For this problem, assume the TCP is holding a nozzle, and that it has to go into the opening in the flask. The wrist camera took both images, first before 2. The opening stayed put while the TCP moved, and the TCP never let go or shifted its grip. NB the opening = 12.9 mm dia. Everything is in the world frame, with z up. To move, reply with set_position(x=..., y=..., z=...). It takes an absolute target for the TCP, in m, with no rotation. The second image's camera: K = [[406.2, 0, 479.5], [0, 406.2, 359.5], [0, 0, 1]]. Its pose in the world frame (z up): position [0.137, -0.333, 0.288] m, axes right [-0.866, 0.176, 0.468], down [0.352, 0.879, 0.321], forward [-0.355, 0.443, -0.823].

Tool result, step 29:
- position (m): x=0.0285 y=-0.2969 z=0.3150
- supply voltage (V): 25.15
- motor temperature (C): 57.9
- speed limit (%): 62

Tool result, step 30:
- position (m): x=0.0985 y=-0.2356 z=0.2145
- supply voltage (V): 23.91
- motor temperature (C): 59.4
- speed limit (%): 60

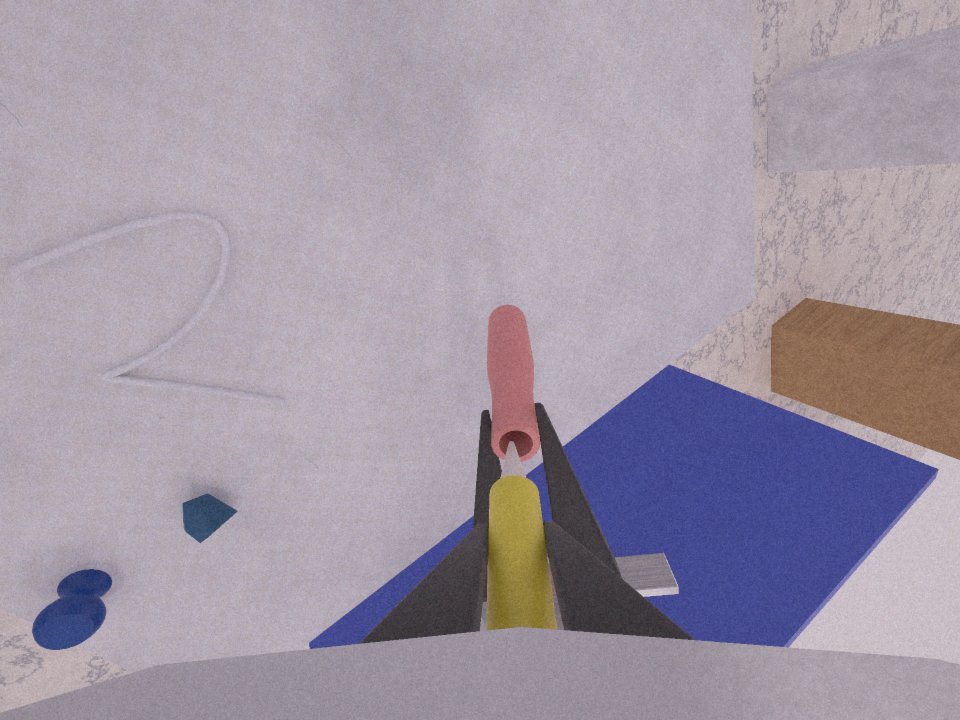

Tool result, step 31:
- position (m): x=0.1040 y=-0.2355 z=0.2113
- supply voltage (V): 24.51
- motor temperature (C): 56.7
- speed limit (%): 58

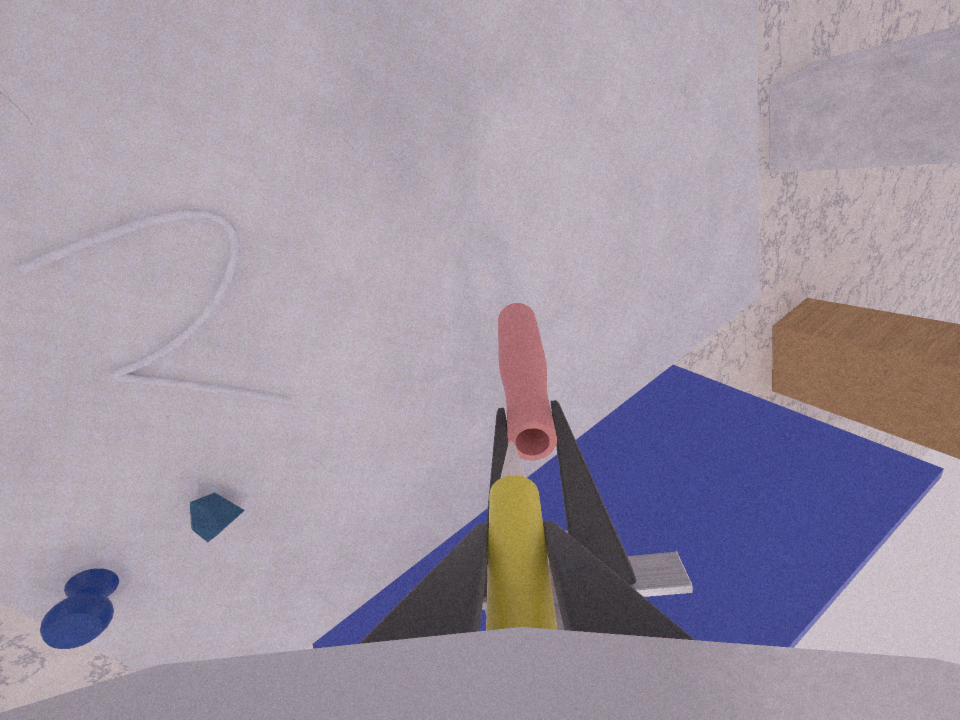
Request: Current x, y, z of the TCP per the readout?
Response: x=0.1040 y=-0.2355 z=0.2113
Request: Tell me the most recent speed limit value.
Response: 58%
